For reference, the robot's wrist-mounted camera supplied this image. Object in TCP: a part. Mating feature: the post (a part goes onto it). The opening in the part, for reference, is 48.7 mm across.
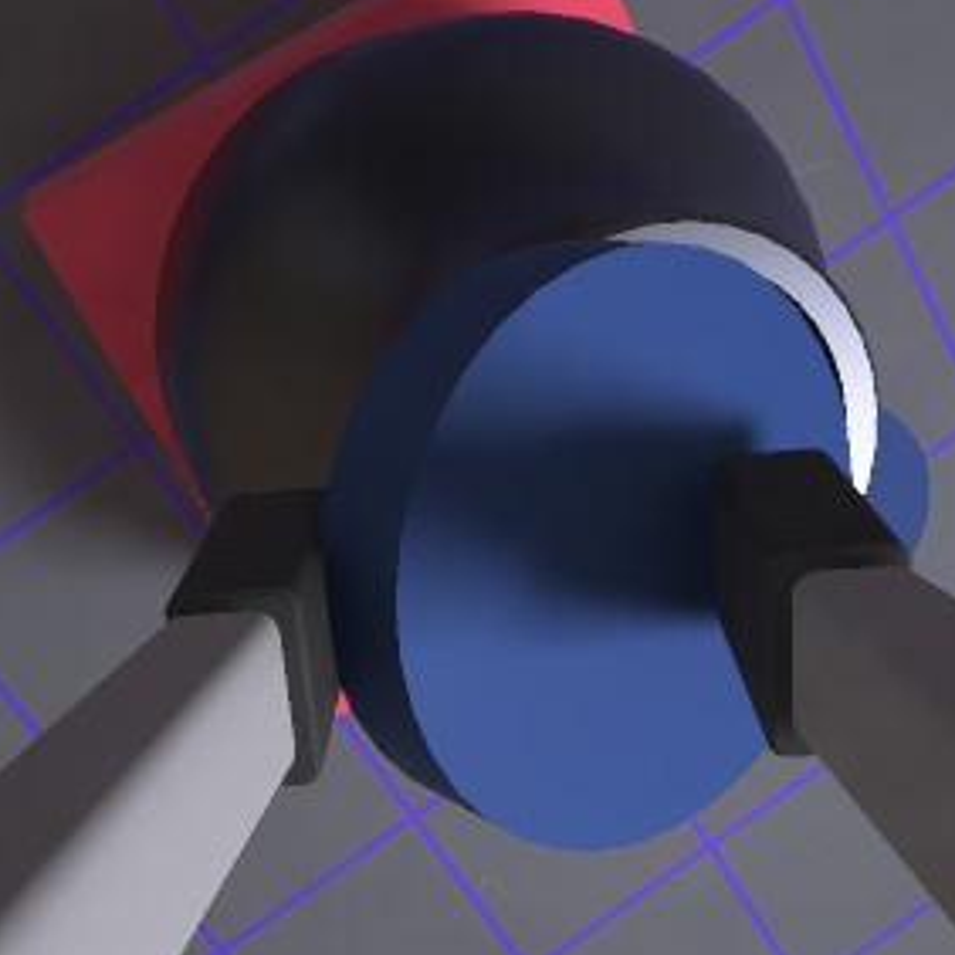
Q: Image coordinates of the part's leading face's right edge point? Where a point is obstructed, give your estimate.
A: [756, 499]
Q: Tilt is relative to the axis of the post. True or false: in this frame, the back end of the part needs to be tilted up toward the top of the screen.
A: False
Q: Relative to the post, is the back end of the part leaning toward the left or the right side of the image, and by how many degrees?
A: Toward the right side, 21 degrees
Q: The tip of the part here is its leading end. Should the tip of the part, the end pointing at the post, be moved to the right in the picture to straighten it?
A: Yes
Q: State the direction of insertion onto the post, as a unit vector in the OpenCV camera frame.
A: [-0.21, -0.29, 0.93]
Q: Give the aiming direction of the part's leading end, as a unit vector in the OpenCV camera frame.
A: [-0.55, -0.19, 0.81]
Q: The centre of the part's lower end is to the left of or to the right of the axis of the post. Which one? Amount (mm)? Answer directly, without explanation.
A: Left, 18 mm
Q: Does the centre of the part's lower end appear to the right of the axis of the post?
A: No
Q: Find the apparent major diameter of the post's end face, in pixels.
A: 456 px
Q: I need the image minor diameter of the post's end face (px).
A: 404 px
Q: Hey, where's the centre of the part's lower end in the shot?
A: [559, 533]
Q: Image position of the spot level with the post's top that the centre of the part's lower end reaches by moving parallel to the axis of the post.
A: [503, 489]
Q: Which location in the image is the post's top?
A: [670, 452]
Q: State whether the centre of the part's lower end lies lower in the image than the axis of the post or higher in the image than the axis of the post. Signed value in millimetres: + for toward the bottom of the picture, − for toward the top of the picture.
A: +3
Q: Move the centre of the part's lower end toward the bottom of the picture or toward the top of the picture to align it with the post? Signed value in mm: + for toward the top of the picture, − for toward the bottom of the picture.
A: +3
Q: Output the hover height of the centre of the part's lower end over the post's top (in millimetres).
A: 17 mm
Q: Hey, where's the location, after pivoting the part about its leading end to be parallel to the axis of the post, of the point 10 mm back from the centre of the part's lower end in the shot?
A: [599, 565]
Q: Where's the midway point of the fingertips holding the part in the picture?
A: [526, 555]
